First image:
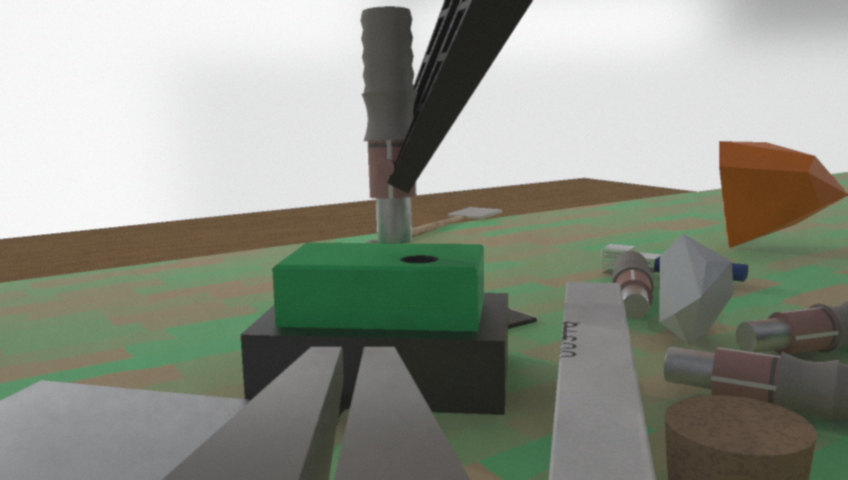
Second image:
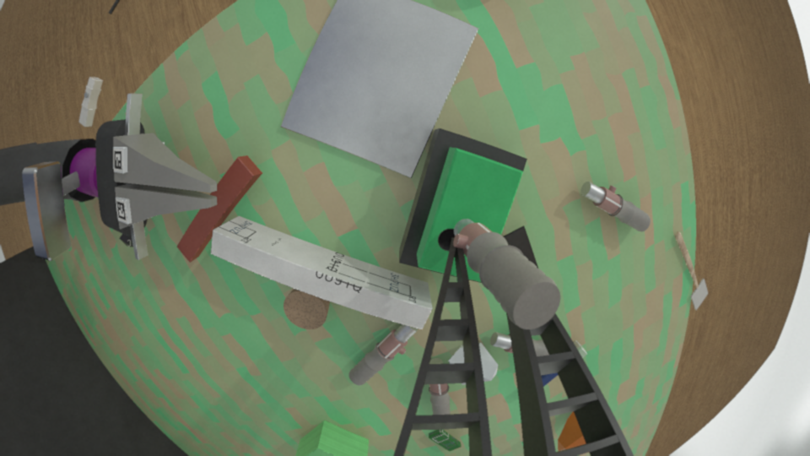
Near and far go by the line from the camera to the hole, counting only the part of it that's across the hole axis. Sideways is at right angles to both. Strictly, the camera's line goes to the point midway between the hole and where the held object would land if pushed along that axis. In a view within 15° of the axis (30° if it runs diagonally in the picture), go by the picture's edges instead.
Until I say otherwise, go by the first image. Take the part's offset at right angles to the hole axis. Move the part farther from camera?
No

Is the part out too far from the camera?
Yes

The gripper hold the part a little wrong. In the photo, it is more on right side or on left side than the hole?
Left side

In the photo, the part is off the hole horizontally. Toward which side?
The left side

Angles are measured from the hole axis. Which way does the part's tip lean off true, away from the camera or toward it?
Toward

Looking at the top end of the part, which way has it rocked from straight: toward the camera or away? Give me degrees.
Away from the camera, 5°
